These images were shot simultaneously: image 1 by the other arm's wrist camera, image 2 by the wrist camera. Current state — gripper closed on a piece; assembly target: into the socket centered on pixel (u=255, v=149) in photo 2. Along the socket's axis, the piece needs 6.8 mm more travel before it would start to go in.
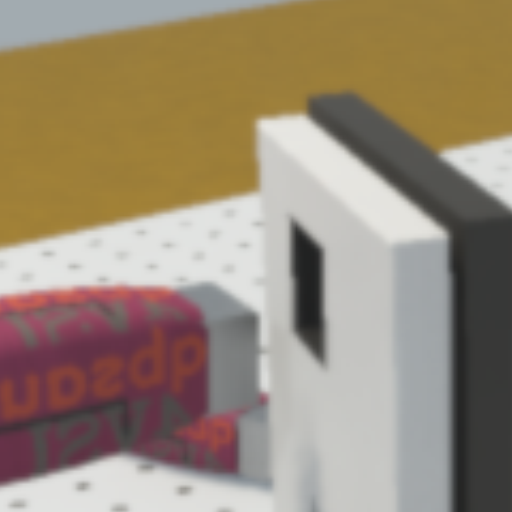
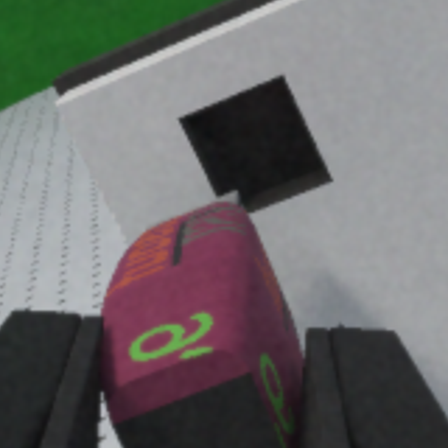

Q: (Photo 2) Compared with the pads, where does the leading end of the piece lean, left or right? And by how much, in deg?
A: 0°
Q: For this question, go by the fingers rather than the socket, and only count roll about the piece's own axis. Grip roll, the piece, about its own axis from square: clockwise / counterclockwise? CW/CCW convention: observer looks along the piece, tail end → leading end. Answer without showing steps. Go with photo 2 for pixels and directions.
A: counterclockwise
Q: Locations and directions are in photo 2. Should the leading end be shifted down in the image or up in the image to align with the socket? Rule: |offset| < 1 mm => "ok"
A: up
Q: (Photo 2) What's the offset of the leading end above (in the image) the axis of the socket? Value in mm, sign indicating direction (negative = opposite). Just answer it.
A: -11.6
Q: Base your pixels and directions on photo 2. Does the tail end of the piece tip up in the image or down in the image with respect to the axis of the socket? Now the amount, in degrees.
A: up, 6°
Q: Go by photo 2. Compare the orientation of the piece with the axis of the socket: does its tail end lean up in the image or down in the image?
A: up
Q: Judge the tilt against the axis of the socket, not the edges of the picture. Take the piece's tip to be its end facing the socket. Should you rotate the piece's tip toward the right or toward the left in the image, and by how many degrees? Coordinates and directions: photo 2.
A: Toward the right, 12°
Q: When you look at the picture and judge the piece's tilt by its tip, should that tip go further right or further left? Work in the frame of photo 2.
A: The tip should go further right.
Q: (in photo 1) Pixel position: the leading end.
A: (237, 341)
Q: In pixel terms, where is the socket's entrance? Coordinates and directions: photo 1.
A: (307, 291)
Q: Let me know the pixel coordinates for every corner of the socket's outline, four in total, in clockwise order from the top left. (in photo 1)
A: (290, 220), (321, 251), (325, 364), (294, 328)
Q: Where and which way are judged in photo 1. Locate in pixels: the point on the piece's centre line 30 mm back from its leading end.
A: (13, 387)
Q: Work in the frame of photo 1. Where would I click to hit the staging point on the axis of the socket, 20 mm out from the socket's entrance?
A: (144, 310)
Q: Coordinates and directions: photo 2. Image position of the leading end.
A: (210, 250)
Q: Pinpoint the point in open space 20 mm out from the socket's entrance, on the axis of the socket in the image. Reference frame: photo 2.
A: (221, 202)
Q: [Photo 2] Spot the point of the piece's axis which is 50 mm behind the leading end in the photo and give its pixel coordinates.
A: (201, 395)
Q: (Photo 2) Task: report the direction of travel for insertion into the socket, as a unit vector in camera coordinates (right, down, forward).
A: [0.17, -0.35, 0.92]
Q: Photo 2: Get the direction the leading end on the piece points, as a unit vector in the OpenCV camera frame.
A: [-0.05, -0.25, 0.97]
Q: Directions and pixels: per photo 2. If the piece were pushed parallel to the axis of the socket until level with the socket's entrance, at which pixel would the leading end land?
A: (221, 231)
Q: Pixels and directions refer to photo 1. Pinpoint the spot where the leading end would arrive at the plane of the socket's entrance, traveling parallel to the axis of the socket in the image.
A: (290, 335)
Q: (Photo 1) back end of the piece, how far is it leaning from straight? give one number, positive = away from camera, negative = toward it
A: -13°
